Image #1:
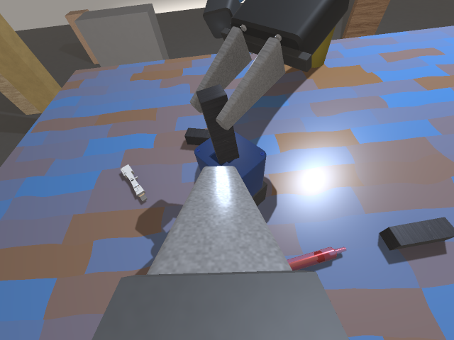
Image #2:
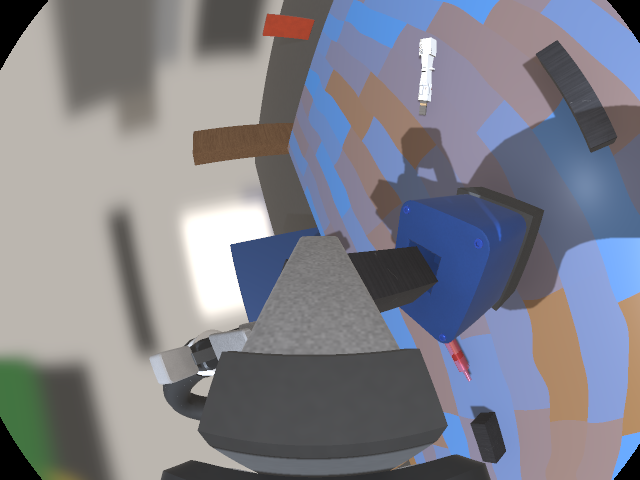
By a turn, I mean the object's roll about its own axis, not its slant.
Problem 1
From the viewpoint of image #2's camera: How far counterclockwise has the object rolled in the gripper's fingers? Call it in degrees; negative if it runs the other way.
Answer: -27
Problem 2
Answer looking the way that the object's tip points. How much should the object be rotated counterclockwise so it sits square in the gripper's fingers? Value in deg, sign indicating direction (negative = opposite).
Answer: 27
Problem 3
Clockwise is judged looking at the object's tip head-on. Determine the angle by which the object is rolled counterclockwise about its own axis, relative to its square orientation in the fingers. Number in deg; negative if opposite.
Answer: 27
